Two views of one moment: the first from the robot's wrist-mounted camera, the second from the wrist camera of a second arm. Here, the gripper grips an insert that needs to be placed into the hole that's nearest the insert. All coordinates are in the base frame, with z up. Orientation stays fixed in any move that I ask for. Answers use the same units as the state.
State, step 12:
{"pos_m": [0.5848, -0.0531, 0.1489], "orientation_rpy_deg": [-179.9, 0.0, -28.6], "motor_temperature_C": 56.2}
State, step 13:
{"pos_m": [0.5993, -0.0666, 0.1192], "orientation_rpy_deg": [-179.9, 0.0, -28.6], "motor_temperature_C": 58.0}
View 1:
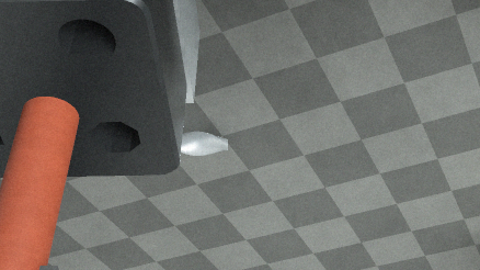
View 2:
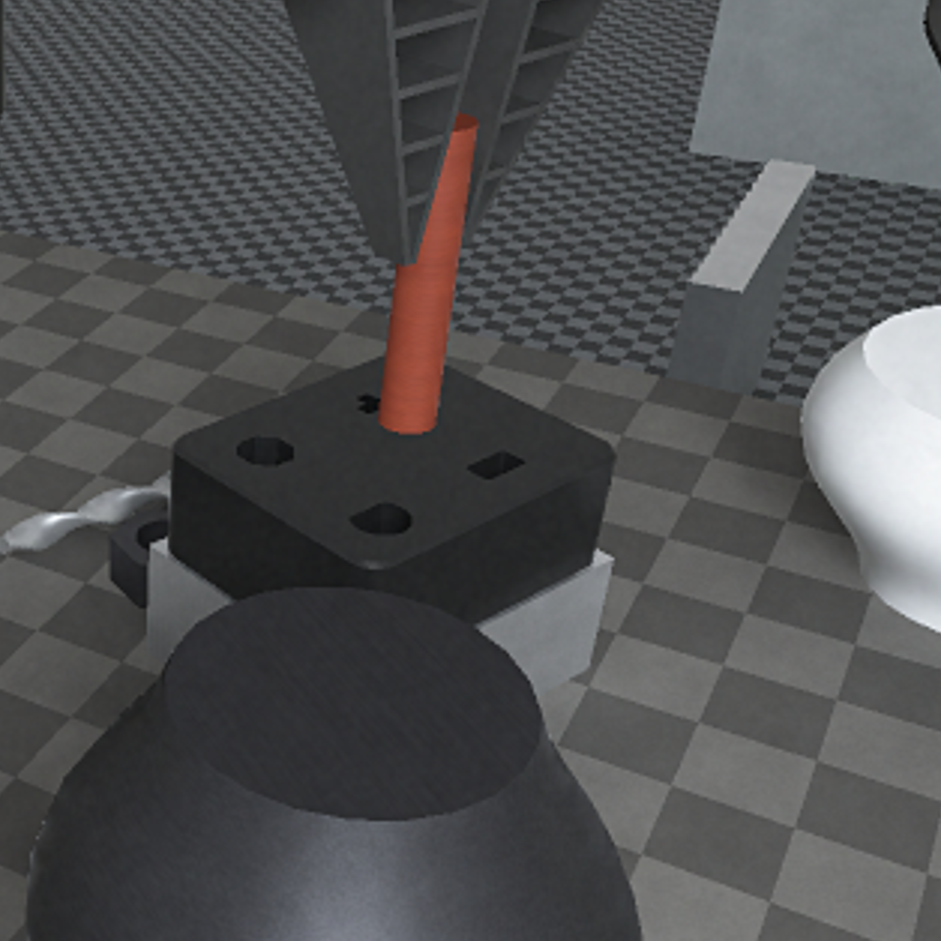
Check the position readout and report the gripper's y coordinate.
-0.0666
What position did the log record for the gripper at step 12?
[0.5848, -0.0531, 0.1489]
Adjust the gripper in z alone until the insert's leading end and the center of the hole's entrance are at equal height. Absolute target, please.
[0.5993, -0.0666, 0.0970]
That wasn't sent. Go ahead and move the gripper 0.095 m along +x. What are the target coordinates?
[0.6943, -0.0666, 0.1192]
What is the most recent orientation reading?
[-179.9, 0.0, -28.6]
